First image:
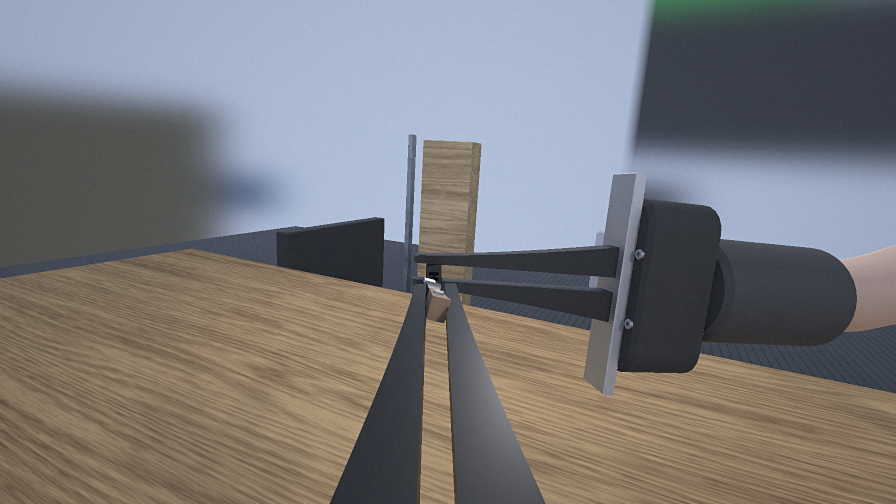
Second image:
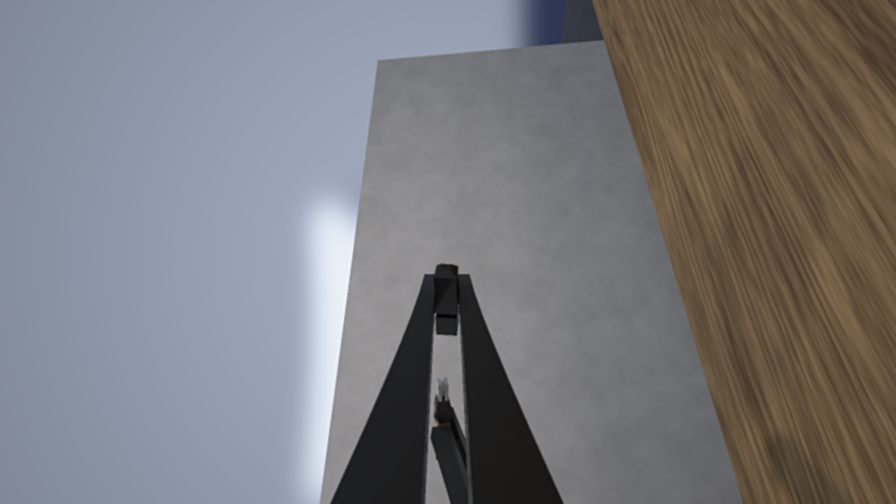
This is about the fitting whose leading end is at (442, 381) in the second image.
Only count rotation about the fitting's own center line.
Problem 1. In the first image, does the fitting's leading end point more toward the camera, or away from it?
away
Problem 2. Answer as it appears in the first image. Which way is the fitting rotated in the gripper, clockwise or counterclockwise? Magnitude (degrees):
clockwise, 16°
